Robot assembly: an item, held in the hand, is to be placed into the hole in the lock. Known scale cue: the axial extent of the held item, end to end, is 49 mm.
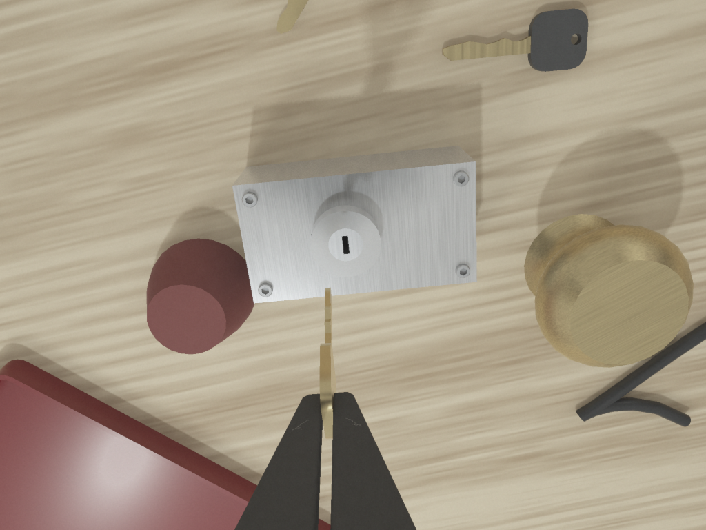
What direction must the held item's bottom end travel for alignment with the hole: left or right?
Right

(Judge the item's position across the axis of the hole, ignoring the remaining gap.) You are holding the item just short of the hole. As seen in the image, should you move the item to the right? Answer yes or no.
Yes

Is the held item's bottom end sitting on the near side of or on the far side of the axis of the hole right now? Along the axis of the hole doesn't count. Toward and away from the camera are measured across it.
Far side

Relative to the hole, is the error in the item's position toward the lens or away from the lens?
Away from the lens

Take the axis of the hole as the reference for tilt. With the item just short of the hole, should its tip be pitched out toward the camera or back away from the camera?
Back away from the camera

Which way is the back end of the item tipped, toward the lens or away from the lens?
Away from the lens

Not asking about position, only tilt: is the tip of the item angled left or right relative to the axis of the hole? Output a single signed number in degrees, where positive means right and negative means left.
-1
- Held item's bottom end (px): [328, 290]
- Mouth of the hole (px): [345, 244]
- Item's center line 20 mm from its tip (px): [328, 336]
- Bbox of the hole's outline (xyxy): [341, 235, 349, 254]
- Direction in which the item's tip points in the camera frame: [-0.04, -0.65, 0.76]
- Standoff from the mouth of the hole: 26 mm
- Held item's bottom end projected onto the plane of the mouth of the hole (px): [329, 259]
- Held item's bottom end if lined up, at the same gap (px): [346, 274]
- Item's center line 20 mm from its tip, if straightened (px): [326, 319]
